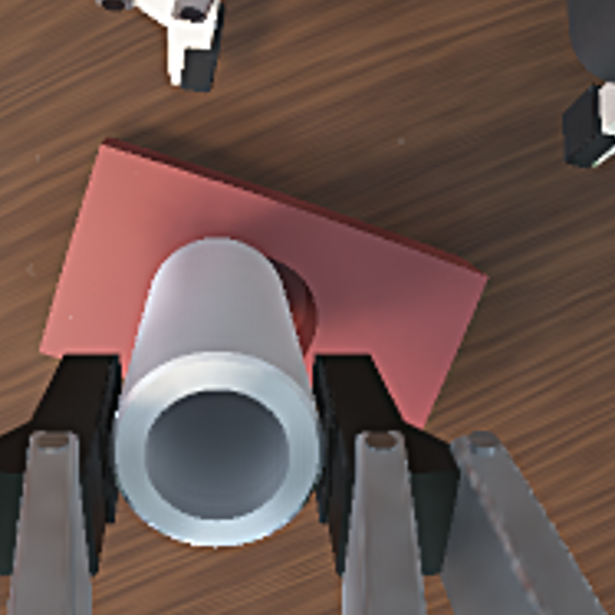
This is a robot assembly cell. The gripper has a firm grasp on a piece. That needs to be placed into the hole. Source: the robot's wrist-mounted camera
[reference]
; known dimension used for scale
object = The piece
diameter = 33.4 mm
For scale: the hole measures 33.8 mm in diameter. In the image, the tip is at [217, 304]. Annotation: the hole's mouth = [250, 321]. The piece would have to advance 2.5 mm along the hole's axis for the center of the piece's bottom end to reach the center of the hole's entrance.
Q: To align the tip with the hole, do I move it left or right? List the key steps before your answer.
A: Tip at [217, 304], hole at [250, 321]
Gap along the axis ≈ 2.5 mm
Pushed straight in, it lands at [216, 302]
Its miss has a component of 28.7 px left
Scale that way ≈ 4.02 px/mm
Offset = 28.7 / 4.02 = 7.1 mm
Answer: right
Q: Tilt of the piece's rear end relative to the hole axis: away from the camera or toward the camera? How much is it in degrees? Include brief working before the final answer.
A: If it were straight, the piece would be seen about 17° from end-on
It's seen about 16° from end-on
Its rear end leans 17 - 16 = 1° toward the camera, so its tip points away from the camera
Answer: toward, 1 degree
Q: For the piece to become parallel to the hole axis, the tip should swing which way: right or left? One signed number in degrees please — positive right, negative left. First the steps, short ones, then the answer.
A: Tip at [217, 304]
50 mm back along its center line: [217, 375]
If it were straight, that would be at [230, 378]
The difference has a component of 12.4 px left
At about 5.23 px/mm, that's 12.4 / 5.23 = 2.4 mm
Its rear end leans asin(2.4 / 50) = 3° that way, so its tip points right
Answer: -3
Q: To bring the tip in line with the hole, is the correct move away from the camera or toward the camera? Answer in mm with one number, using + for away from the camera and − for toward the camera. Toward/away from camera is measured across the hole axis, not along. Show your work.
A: Tip at [217, 304], hole at [250, 321]
Gap along the axis ≈ 2.5 mm
Pushed straight in, it lands at [216, 302]
Its miss has a component of 27.1 px toward the camera
Scale that way ≈ 3.83 px/mm
Offset = 27.1 / 3.83 = 7.1 mm
Answer: 7.1
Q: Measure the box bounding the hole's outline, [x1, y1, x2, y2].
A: [183, 256, 317, 384]
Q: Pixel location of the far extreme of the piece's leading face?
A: [232, 367]
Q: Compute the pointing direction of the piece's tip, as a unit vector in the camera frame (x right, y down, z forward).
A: [0.00, -0.34, 0.94]
